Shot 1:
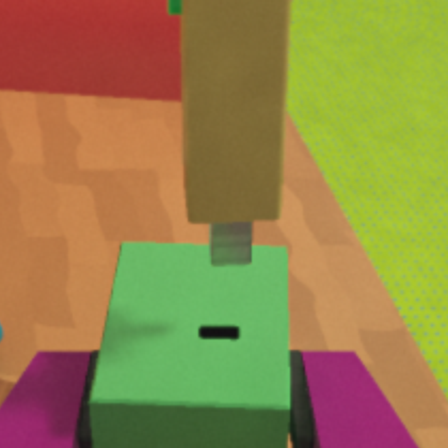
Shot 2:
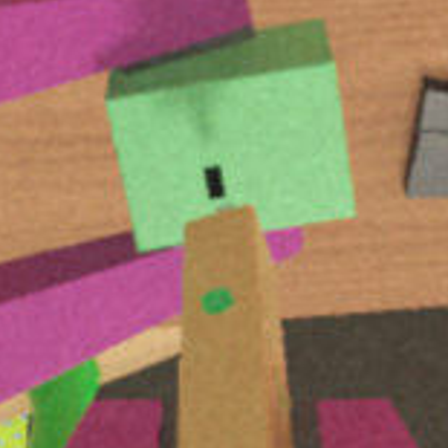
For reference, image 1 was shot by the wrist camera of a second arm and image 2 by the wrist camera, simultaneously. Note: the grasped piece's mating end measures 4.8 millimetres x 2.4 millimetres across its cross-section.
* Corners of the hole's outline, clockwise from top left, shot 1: (199, 324), (240, 326), (239, 340), (198, 338)
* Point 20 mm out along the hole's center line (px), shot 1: (220, 194)
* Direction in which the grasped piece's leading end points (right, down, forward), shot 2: [-0.01, -0.47, 0.88]
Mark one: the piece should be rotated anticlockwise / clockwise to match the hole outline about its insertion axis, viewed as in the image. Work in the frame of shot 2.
clockwise
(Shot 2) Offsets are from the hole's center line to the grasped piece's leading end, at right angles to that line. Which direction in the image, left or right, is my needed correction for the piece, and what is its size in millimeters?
Left, 1.8 mm
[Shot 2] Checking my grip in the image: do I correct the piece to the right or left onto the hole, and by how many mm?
Left, 1.8 mm
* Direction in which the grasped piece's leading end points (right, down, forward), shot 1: [0.01, 0.81, 0.58]
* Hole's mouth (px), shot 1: (219, 332)
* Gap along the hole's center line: 9.8 mm
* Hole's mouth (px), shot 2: (214, 182)
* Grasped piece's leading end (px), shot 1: (230, 260)
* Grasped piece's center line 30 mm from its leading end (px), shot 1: (233, 21)
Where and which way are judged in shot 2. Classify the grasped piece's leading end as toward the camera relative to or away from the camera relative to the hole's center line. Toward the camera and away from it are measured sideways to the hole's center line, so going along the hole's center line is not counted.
Away
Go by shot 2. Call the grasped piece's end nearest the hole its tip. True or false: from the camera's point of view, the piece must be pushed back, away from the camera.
False
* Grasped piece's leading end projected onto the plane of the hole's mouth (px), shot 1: (229, 324)
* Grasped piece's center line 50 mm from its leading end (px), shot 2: (236, 432)
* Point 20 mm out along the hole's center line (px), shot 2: (215, 247)
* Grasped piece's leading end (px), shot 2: (228, 219)
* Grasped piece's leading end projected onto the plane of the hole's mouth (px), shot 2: (227, 188)
